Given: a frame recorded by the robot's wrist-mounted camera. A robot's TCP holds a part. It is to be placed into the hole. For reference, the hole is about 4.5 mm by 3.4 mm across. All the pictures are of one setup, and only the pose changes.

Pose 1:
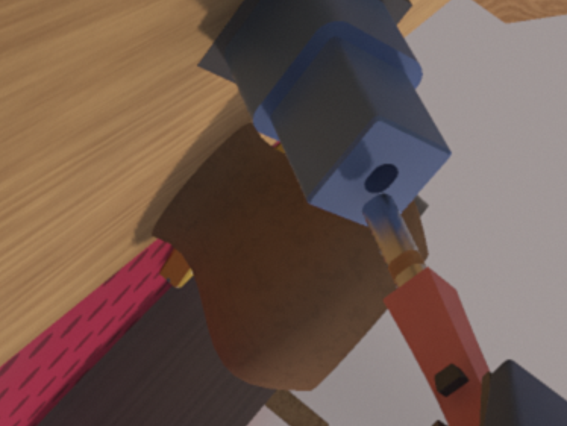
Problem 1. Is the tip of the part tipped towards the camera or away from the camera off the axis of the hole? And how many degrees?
1 degree towards
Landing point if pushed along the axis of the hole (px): [371, 193]

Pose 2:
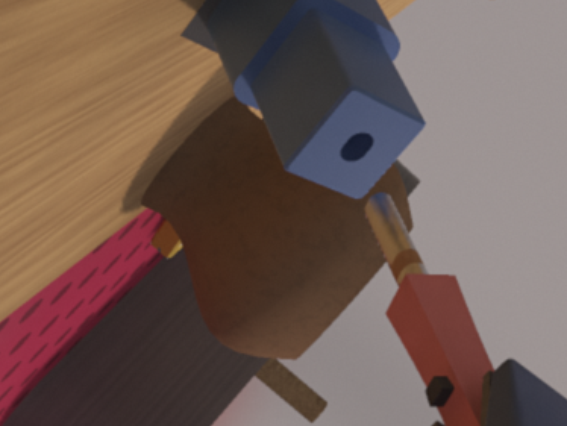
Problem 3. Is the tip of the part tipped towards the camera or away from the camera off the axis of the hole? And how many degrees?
0 degrees
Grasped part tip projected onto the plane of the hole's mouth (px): [353, 155]

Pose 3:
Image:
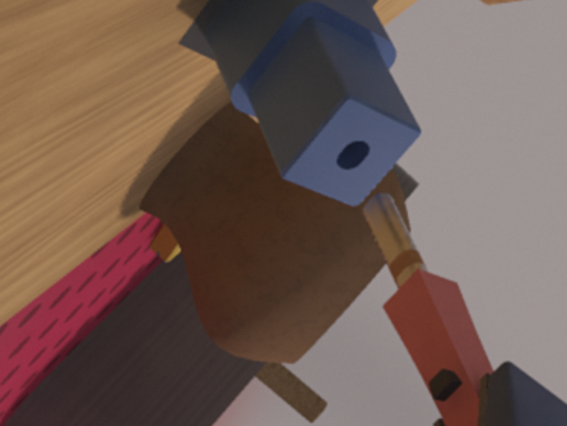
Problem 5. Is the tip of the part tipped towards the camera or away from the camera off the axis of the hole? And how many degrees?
0 degrees
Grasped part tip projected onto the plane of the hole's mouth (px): [353, 155]

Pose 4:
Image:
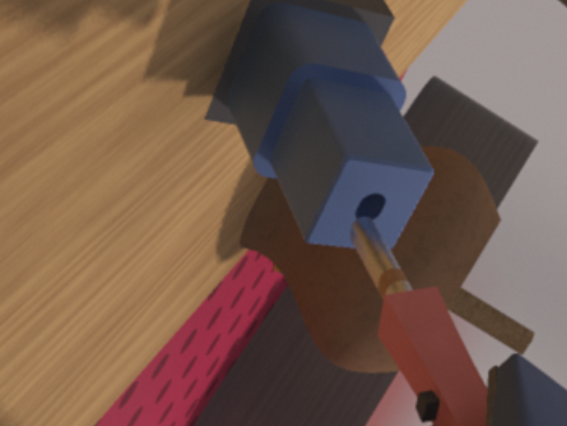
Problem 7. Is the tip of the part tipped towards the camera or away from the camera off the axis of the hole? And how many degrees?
2 degrees away
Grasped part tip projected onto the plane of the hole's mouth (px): [349, 205]

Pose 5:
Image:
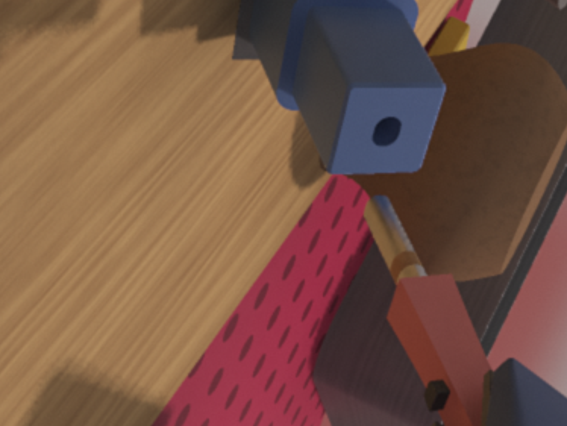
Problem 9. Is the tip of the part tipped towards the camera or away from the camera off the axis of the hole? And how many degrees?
0 degrees
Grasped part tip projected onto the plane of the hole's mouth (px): [350, 153]

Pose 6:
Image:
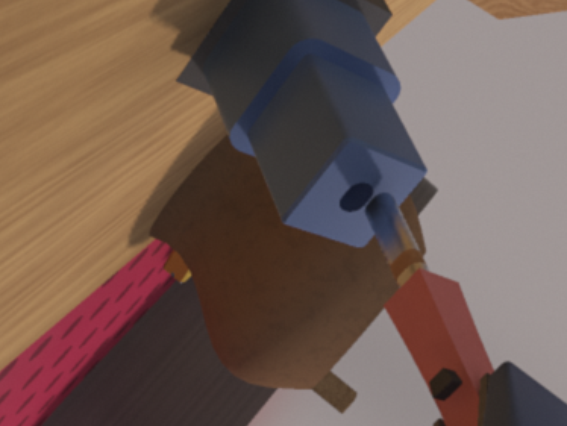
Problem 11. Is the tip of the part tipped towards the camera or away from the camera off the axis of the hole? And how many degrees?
0 degrees
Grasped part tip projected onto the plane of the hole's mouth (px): [375, 197]

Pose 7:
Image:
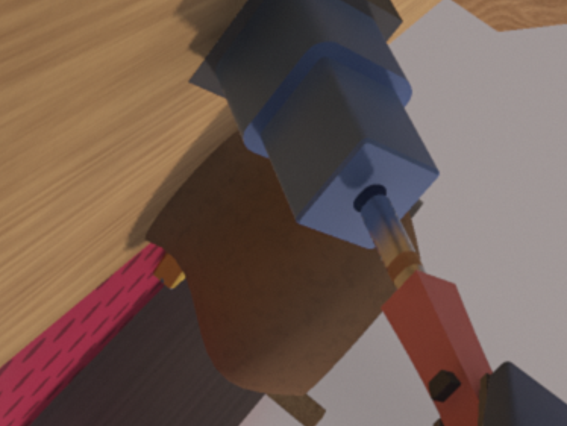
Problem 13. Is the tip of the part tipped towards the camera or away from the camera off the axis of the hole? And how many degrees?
0 degrees
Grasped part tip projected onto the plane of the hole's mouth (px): [370, 197]

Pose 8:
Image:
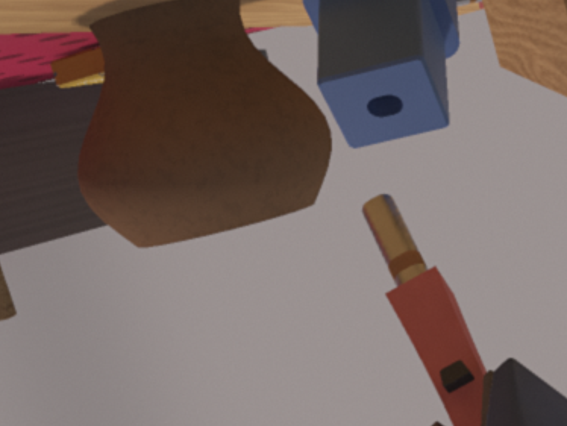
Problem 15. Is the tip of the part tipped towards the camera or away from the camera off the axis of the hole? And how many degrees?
4 degrees away
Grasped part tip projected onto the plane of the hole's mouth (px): [375, 100]
